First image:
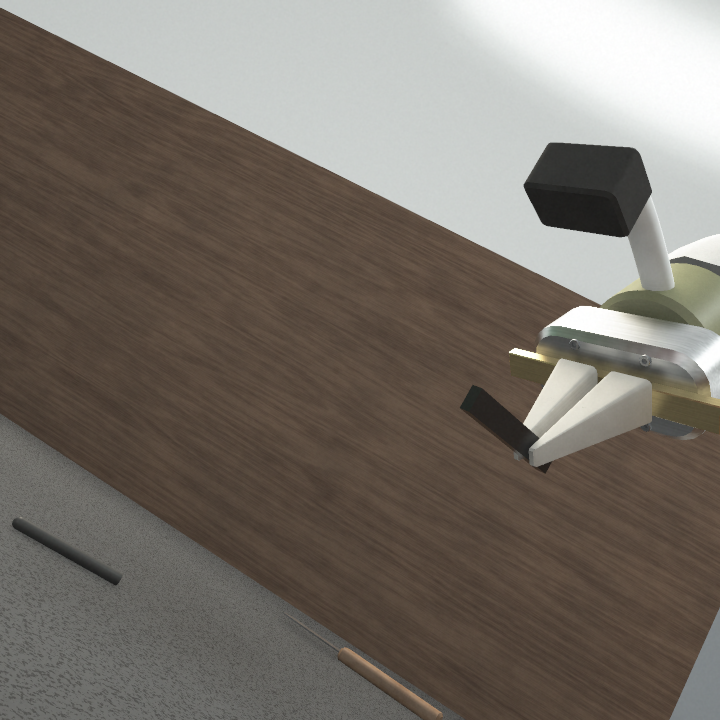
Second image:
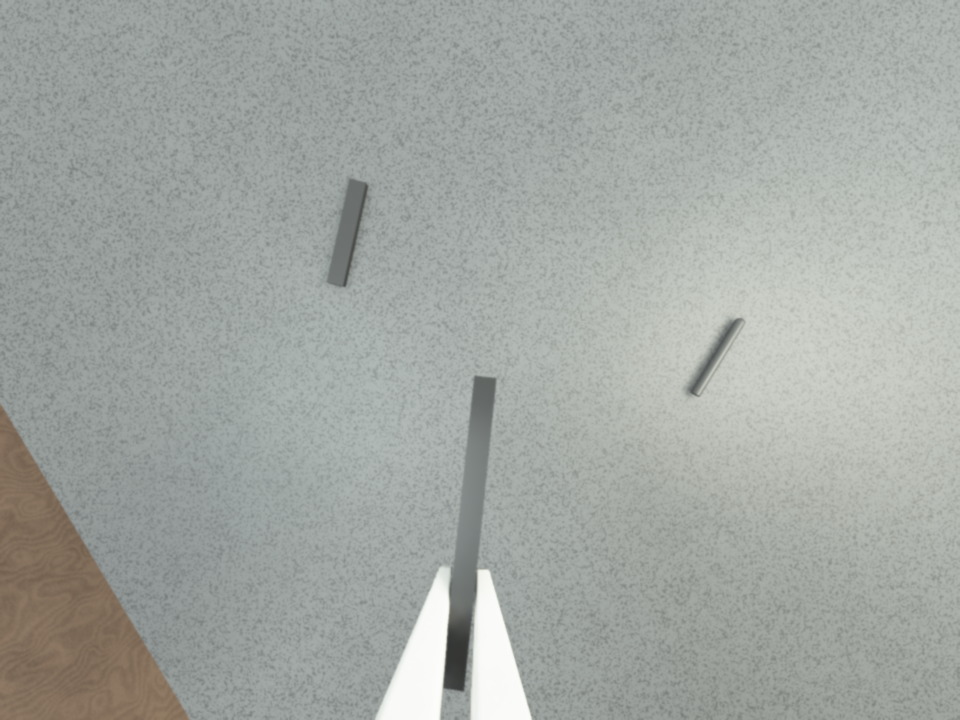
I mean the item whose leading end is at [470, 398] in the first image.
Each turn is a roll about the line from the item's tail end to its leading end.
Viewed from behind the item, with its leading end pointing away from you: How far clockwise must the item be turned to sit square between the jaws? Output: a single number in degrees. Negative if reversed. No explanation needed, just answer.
3.5

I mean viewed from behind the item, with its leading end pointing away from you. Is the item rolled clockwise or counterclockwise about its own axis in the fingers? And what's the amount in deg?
counterclockwise, 3.5 degrees
